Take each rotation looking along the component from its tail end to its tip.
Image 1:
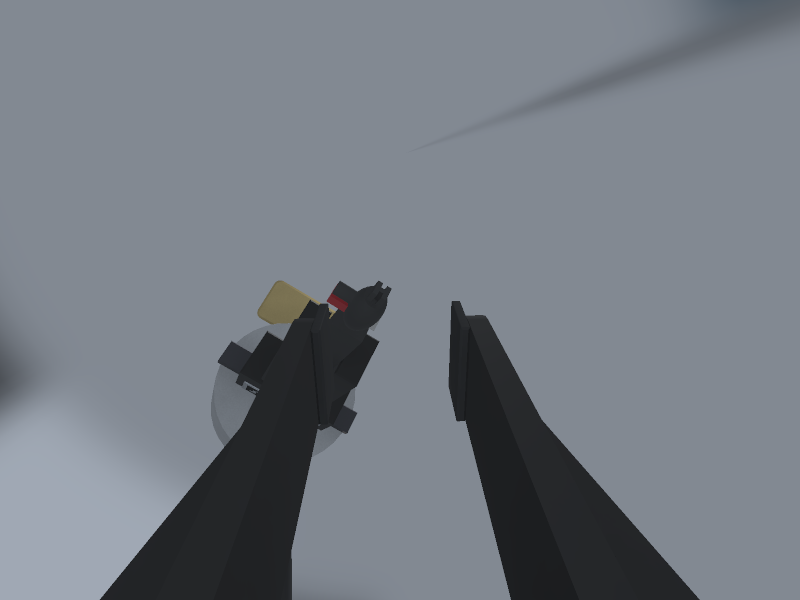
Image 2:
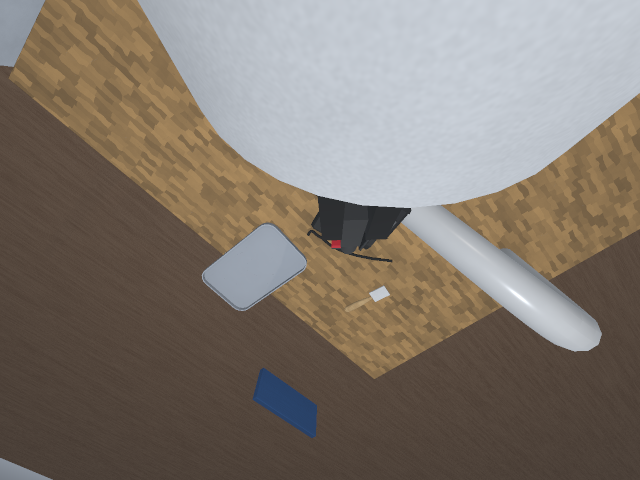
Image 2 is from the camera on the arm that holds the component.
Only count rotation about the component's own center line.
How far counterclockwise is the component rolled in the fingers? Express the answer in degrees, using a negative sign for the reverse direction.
0

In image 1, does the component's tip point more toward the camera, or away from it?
Toward

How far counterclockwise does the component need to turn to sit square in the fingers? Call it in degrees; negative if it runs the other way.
0
